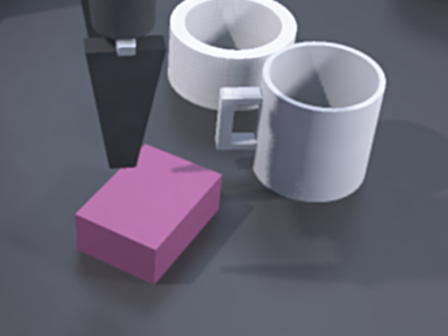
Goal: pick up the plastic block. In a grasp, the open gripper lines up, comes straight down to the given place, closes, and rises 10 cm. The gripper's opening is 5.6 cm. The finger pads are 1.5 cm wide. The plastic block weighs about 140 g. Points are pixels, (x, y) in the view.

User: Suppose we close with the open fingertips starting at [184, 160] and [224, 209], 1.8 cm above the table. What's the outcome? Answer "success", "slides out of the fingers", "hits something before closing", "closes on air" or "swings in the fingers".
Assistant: slides out of the fingers
